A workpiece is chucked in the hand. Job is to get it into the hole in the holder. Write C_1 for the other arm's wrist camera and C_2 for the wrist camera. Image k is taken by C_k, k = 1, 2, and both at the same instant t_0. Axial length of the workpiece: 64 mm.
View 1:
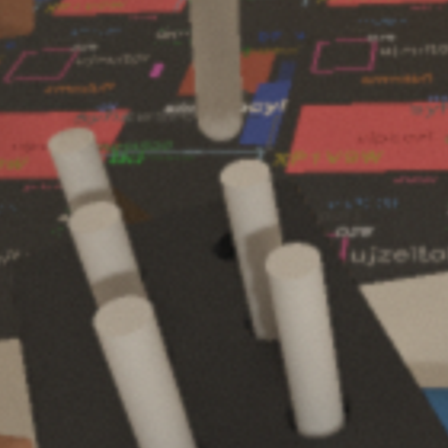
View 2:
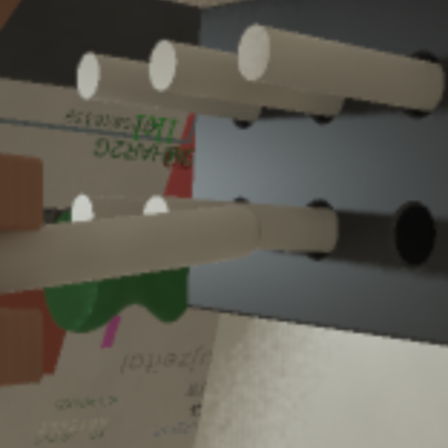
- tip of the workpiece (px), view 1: (221, 137)
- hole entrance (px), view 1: (237, 242)
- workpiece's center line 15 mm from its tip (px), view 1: (217, 66)
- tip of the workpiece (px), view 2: (255, 229)
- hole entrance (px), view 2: (411, 234)
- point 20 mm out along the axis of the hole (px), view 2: (322, 229)
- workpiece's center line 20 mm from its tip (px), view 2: (145, 243)
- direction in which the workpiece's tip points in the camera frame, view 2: [0.68, -0.13, 0.72]
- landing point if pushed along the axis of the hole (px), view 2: (393, 237)
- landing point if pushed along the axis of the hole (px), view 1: (246, 254)
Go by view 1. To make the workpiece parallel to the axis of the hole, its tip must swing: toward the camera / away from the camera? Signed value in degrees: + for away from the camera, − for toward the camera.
+3
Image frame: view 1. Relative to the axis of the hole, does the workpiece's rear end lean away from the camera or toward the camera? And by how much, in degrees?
3 degrees away
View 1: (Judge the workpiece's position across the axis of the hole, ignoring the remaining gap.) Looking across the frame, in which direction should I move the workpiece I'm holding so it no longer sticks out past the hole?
To the left.
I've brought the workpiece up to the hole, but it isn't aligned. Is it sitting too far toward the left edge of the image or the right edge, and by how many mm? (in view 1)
The right edge, 1.3 mm
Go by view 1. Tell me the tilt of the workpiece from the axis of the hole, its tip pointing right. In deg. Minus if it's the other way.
-8
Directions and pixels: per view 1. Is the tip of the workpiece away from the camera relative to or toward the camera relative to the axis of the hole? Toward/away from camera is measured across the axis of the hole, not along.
toward
